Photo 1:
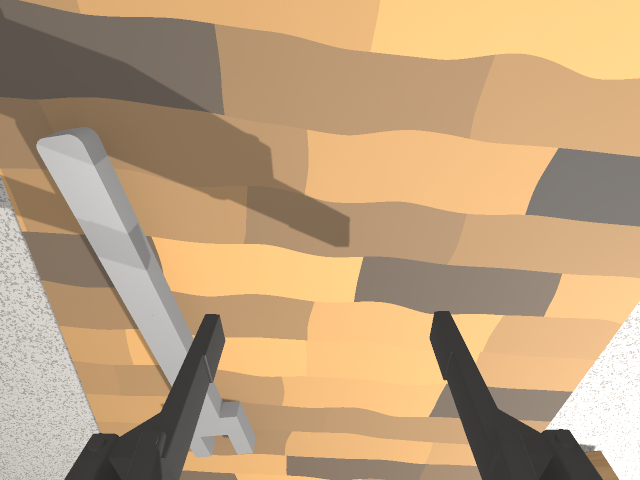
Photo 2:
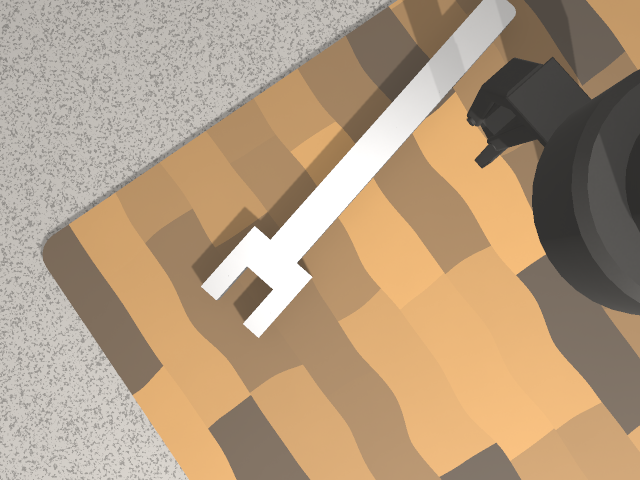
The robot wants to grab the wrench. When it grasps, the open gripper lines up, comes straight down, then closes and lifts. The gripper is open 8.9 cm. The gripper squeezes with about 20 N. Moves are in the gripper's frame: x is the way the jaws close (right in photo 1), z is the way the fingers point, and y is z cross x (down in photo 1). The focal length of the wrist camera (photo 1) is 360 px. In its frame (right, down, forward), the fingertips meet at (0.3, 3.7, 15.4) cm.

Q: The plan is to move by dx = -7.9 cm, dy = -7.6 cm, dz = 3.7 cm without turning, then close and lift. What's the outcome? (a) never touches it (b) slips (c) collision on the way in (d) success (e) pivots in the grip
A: e

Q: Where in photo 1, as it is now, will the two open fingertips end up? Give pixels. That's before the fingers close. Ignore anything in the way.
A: (21, 130) and (237, 125)
